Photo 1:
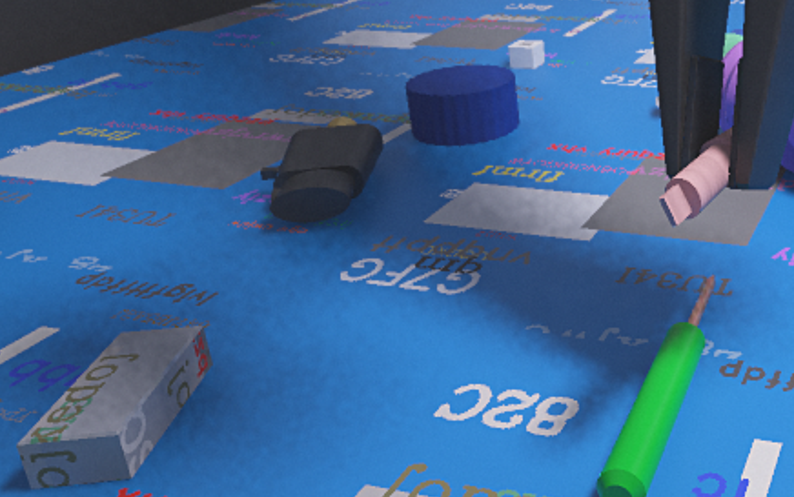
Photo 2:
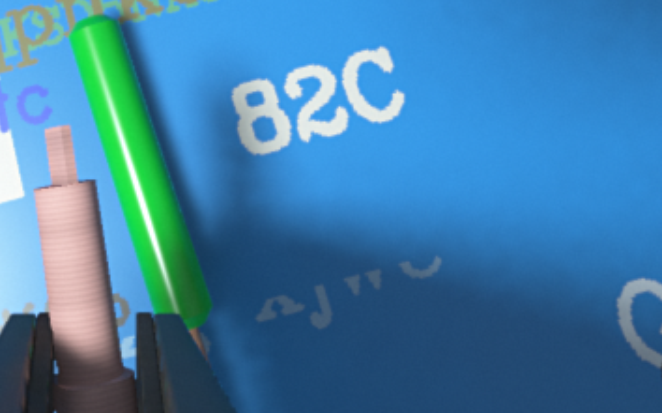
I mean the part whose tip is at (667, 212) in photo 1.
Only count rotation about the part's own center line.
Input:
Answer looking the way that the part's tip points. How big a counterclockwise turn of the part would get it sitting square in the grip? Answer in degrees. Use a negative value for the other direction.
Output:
22

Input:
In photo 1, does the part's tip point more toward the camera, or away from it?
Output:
toward

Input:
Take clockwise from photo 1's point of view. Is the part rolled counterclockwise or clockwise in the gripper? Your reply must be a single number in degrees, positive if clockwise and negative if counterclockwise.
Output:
-22

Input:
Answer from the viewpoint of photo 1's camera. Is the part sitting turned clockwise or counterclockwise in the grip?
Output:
counterclockwise

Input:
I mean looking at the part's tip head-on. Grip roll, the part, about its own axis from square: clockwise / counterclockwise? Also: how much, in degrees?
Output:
counterclockwise, 22 deg
